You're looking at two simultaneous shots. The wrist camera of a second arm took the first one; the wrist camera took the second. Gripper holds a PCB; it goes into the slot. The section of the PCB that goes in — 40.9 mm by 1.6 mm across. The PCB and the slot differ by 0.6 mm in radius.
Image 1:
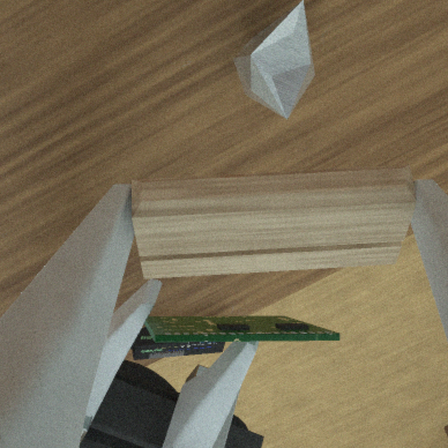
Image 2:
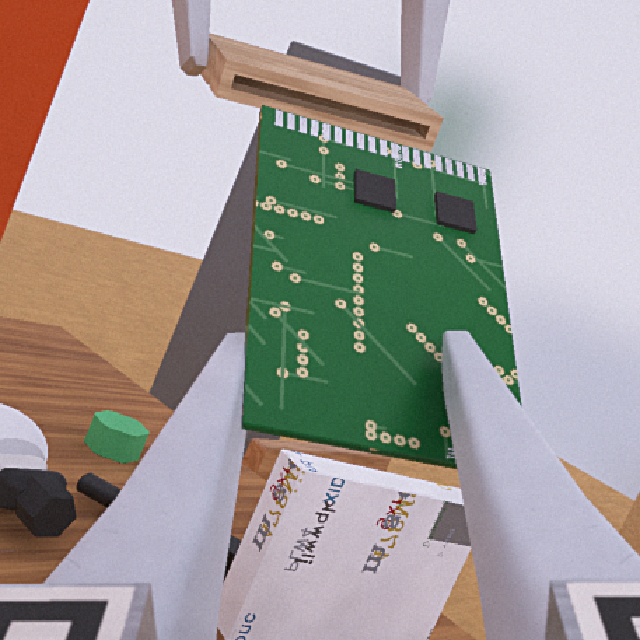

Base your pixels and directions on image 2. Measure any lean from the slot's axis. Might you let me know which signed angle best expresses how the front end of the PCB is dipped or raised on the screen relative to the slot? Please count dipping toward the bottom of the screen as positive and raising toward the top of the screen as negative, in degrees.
-23°

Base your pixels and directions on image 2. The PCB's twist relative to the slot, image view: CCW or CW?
CCW

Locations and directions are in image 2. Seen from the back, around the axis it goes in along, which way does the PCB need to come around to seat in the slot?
Clockwise

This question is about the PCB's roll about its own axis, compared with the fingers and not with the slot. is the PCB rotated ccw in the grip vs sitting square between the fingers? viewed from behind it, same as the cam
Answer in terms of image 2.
no

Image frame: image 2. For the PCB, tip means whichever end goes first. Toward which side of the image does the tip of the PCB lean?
Right

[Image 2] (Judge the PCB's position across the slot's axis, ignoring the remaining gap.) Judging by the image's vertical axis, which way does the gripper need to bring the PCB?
Down

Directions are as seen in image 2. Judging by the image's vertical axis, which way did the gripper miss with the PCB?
Up

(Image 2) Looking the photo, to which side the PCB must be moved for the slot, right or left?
Right

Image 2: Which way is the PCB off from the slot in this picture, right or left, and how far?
Left, 2.1 mm
